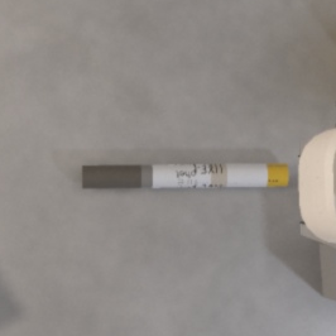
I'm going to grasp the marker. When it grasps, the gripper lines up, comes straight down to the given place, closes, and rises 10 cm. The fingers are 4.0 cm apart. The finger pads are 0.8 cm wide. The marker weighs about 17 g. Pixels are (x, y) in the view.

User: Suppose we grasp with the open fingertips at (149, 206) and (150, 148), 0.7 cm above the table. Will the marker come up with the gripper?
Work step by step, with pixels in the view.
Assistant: Way in: clear.
The fingers overlap it by 0.9 cm from their tips.
Width at the pads: 1.5 cm
Once gripped, the pads press on it head-on.
Weight: about 17 g
Center of mass: (183, 175), 2.3 cm horizontally from the middle of where it's gripped
The pads can hold that.
Answer: Yes
